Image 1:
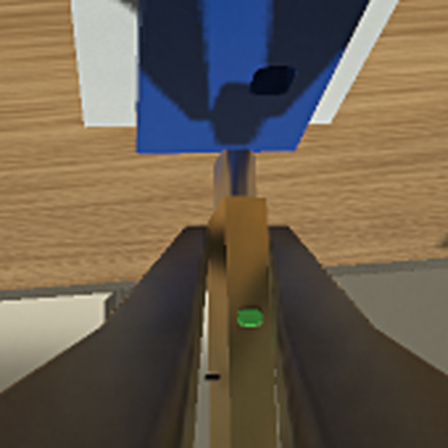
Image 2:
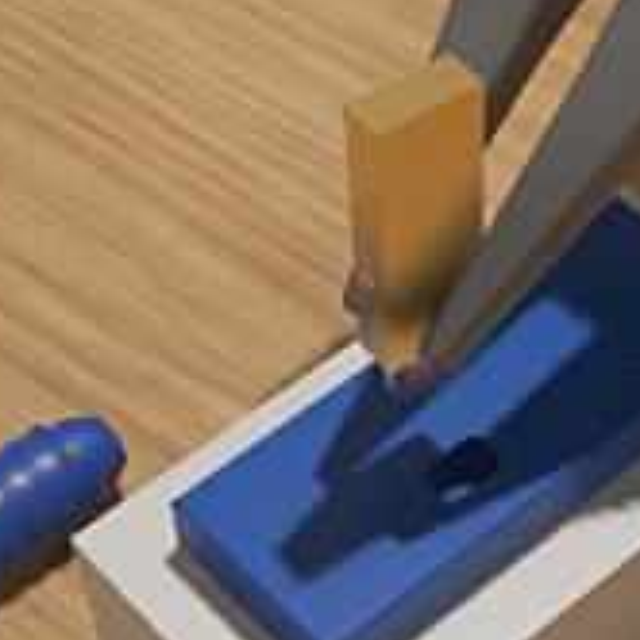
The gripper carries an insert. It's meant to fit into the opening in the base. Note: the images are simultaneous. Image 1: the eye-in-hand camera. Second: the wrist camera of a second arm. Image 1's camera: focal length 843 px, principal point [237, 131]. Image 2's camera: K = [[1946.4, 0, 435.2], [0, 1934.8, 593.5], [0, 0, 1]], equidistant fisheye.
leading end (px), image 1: [233, 159]
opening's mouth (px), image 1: [272, 82]
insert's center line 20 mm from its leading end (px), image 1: [237, 301]
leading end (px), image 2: [422, 376]
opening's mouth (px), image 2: [463, 467]
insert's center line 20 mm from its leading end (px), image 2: [419, 257]
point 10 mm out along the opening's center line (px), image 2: [464, 416]
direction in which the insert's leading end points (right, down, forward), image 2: [0.01, 0.54, 0.84]
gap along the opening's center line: 12 mm
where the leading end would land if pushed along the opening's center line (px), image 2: [422, 437]
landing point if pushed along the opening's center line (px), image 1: [228, 84]

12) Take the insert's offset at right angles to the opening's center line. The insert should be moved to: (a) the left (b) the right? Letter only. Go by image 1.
b

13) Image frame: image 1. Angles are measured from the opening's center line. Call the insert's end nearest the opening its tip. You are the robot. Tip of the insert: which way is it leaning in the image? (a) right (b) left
a

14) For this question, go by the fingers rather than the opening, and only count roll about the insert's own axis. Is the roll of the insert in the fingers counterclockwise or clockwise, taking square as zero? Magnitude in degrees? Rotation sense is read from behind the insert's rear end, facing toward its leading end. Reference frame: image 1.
13° clockwise

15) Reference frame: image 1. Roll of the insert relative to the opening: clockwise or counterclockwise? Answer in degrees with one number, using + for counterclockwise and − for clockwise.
-6

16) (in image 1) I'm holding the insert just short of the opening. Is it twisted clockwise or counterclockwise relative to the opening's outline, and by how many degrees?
Clockwise, 6 degrees.

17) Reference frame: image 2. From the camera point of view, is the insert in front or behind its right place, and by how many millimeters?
Behind, 4 mm

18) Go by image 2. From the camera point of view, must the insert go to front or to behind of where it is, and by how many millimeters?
To front, 4 mm
